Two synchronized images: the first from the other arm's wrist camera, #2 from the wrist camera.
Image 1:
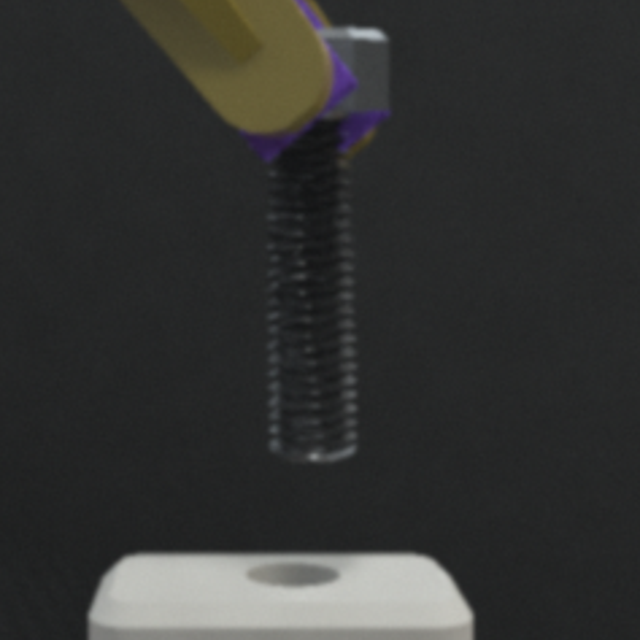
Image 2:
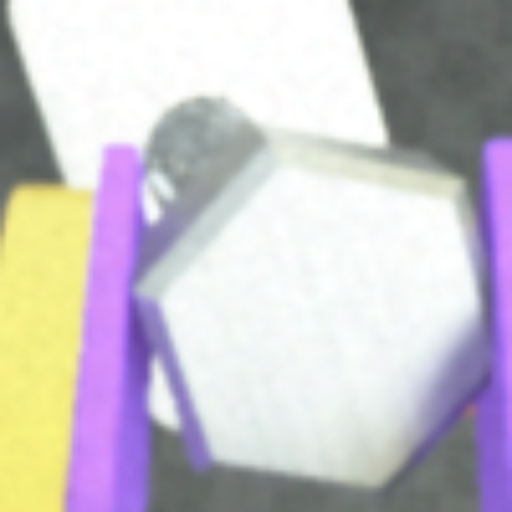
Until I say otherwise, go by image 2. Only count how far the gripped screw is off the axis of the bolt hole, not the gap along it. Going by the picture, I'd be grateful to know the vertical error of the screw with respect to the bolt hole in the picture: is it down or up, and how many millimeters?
Up, 2 mm
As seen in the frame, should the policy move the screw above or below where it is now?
Below
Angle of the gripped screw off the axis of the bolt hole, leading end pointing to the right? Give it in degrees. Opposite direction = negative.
-6
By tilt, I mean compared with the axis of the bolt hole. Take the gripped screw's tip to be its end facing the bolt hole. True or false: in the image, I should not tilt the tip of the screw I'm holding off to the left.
True
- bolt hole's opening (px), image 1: (292, 574)
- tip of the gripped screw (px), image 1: (313, 450)
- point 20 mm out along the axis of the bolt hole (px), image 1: (293, 399)
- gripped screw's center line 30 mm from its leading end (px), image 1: (308, 185)
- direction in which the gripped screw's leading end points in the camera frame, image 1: [0.02, 0.99, 0.13]
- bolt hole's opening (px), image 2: (210, 160)
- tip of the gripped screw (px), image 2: (212, 160)
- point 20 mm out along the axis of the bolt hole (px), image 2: (214, 209)
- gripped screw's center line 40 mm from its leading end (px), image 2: (306, 297)
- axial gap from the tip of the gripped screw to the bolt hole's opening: 14 mm
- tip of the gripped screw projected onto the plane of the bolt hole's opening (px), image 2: (209, 130)
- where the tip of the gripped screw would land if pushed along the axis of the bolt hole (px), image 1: (313, 576)
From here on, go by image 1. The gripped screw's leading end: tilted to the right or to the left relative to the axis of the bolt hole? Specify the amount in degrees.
right, 1°
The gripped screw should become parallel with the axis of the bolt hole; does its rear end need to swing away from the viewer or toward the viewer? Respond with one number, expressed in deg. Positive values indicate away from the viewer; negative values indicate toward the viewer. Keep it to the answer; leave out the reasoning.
6
